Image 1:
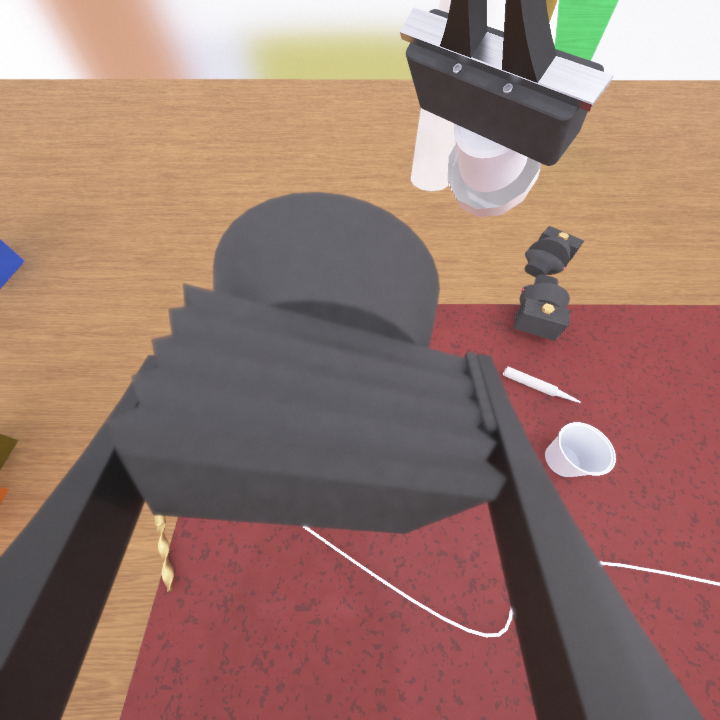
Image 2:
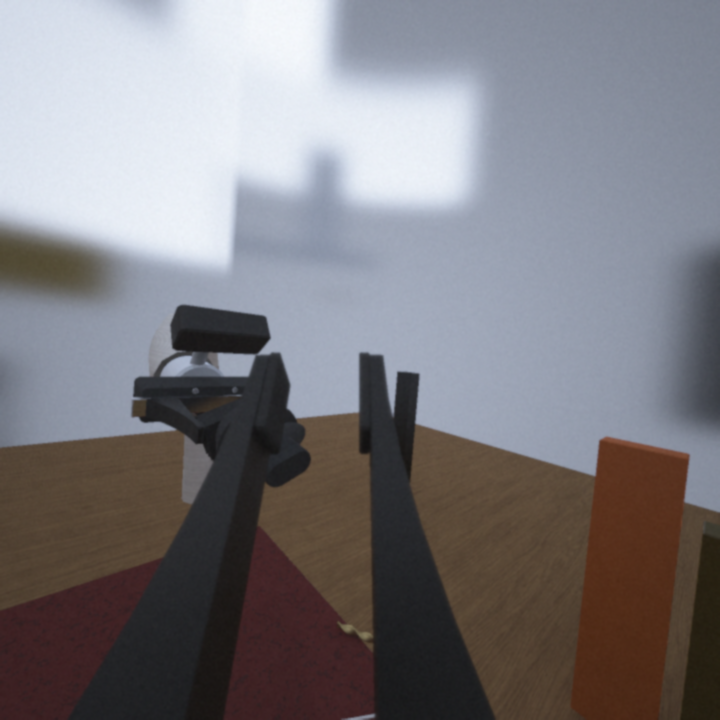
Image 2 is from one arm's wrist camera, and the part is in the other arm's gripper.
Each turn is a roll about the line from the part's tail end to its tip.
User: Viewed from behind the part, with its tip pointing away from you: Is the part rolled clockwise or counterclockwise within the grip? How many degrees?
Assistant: 21 deg clockwise
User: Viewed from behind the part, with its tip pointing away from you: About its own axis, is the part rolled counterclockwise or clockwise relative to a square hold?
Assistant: Clockwise
